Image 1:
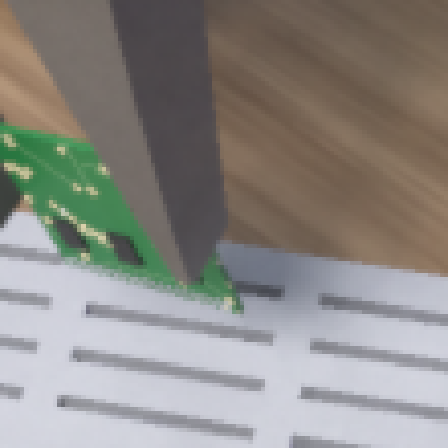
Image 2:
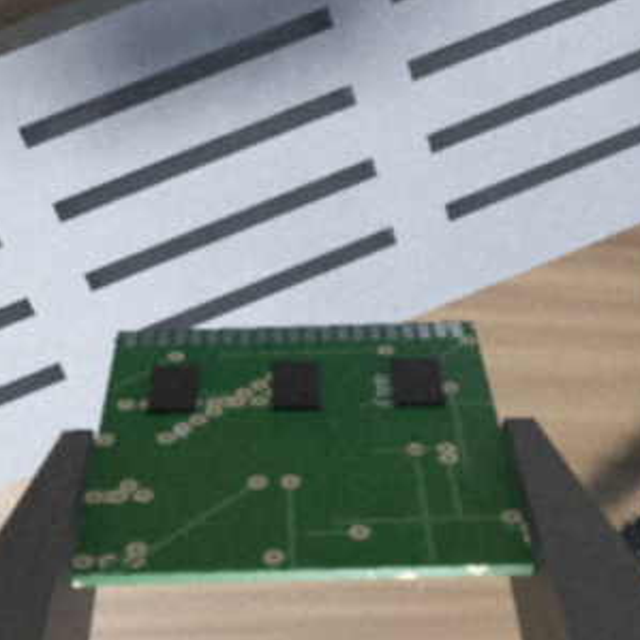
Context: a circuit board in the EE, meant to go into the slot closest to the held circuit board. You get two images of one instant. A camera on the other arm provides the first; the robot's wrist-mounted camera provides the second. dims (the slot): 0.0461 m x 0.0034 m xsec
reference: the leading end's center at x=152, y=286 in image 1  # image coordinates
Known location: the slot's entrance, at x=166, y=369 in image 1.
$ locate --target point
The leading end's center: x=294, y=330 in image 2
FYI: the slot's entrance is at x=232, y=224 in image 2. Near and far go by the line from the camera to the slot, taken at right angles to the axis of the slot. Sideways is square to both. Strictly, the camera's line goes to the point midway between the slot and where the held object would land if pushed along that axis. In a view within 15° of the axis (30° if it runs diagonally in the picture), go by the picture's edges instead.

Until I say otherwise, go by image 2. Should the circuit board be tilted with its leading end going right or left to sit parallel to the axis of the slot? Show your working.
Leading end at x=294, y=330
30 mm back along its center line: x=299, y=476
If it were straight, that would be at x=371, y=467
The difference has a component of 67.4 px left
At about 9.44 px/mm, that's 67.4 / 9.44 = 7.1 mm
Its back end leans asin(7.1 / 30) = 14° that way, so its leading end points right
Final answer: left
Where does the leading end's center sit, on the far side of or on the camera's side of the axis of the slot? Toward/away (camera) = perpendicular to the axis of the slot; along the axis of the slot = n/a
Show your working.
Image 2: leading end at x=294, y=330, slot at x=232, y=224
Image 1: leading end at x=152, y=286, slot at x=166, y=369
Let g be the gap along the axis, d the offset away from image 2's camera, and s the offset to the right in image 2
s ≈ 0.4 mm
In image 2 it looks 15.3 mm out along the axis: 0.48 g + 0.88 d = 15.3
In image 1 it looks 17.4 mm out along the axis: 0.45 g - 0.86 d - 0.25 s = 17.4
Solving: g = 35.3 mm, d = -1.9 mm
Final answer: camera's side
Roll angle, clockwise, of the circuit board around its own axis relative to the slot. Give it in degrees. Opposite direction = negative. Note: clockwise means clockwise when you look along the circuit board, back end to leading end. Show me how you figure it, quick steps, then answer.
Across its leading end, its midline runs from x=120, y=335 to x=470, y=325
Matched to the slot, that would run from x=130, y=373 to x=465, y=285
So it's rolled about 15° clockwise
Final answer: 15
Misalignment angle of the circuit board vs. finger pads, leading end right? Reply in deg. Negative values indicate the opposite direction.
0
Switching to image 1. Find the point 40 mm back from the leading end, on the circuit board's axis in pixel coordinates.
x=82, y=161
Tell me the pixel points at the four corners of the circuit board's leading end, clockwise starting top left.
x=72, y=260, x=243, y=308, x=240, y=315, x=69, y=265
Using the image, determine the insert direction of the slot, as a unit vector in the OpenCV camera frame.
[-0.02, 0.47, 0.88]
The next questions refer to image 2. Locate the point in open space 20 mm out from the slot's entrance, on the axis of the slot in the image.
x=266, y=286
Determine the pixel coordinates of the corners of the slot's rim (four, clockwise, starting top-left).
x=83, y=274, x=372, y=157, x=378, y=176, x=91, y=292
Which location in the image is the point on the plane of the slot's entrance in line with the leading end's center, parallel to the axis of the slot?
x=229, y=213
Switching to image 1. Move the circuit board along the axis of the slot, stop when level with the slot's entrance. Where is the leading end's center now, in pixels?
x=168, y=362
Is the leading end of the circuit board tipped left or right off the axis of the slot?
right
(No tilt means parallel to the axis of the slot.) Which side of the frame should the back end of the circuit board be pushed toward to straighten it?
Right
